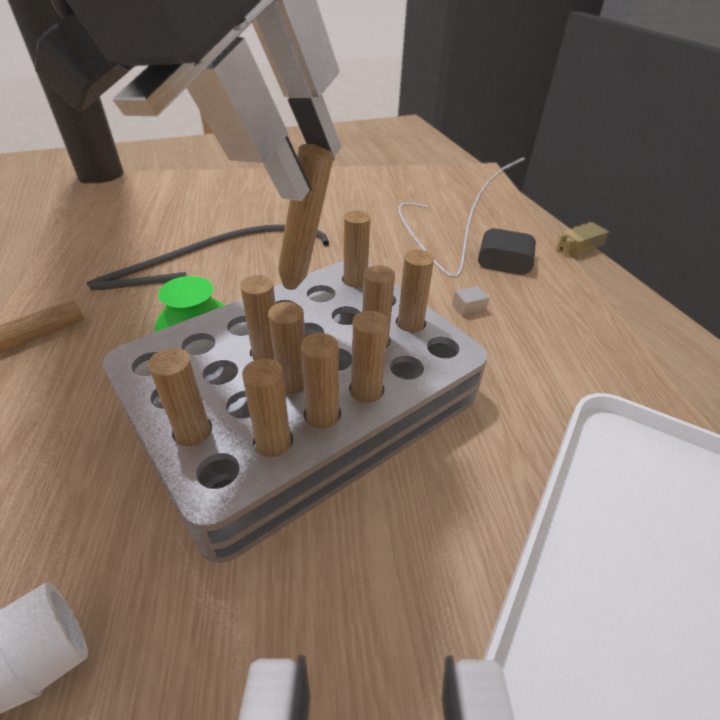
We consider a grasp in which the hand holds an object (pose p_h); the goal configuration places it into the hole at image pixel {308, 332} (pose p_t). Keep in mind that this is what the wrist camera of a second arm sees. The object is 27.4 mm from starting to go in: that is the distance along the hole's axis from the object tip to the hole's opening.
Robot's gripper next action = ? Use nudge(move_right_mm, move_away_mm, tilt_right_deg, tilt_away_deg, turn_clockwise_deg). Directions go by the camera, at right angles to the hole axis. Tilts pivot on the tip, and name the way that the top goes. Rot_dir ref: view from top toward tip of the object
nudge(8.3, -8.7, -13, 3, 0)
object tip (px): (290, 285)
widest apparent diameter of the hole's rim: 32 px
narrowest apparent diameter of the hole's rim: 21 px
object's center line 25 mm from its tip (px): (297, 246)
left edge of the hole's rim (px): (292, 333)
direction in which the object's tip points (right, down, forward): [-0.26, 0.69, 0.68]
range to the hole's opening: 28.0 cm
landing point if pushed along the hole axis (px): (293, 324)
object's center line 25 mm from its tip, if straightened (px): (286, 244)
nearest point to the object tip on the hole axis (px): (306, 293)
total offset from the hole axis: 1.20 cm
